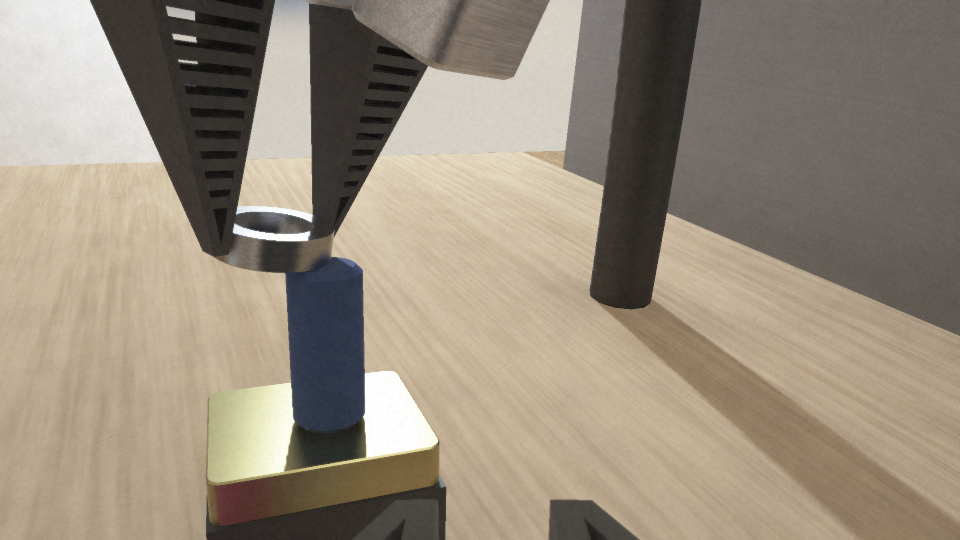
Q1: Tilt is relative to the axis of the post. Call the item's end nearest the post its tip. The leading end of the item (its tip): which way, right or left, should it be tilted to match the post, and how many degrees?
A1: Right, 7°

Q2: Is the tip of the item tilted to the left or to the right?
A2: The tip is tilted to the left.

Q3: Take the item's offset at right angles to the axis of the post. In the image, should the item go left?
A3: No

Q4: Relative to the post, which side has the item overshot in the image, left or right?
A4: Left

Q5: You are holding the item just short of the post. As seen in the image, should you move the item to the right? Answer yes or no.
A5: Yes

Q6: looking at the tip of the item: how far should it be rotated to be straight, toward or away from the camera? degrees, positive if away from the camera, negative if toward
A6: -4°

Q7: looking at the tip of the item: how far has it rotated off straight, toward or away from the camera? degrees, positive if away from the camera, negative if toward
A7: +4°

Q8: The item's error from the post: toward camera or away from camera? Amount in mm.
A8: Away from camera, 5 mm.

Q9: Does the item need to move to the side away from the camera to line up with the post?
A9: No
